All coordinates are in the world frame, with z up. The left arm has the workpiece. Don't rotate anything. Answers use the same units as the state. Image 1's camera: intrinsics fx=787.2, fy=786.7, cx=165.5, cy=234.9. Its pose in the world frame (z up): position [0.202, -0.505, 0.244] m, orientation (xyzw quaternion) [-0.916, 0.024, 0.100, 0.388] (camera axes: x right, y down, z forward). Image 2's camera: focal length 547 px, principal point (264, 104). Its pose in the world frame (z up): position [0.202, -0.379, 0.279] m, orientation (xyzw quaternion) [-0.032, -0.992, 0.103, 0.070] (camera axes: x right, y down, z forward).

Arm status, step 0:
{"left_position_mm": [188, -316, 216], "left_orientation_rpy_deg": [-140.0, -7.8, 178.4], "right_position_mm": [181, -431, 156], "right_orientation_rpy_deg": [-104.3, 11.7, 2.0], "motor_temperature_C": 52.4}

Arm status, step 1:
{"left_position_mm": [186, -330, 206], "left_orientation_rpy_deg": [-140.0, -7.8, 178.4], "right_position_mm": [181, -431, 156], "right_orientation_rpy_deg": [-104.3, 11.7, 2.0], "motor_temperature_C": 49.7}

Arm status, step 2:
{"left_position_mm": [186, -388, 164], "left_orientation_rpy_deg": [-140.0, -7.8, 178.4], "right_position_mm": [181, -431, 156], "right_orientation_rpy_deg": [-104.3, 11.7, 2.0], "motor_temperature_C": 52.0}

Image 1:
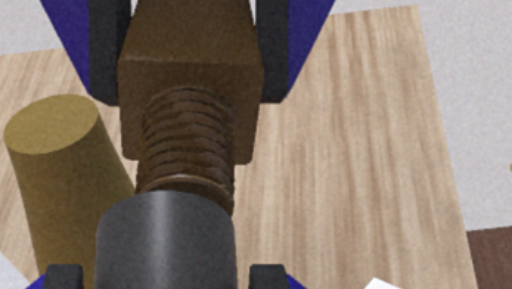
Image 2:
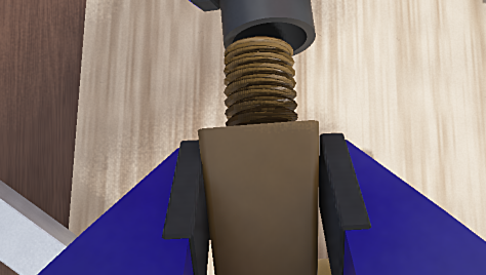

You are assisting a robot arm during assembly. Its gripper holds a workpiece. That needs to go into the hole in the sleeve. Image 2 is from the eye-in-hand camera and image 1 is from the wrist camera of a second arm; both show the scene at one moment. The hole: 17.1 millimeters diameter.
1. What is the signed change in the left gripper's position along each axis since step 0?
[-2, -72, -52]

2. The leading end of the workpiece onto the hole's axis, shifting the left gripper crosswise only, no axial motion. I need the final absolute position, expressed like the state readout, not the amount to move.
[183, -388, 163]

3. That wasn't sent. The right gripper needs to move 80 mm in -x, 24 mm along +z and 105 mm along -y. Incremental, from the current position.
[-80, -105, 24]
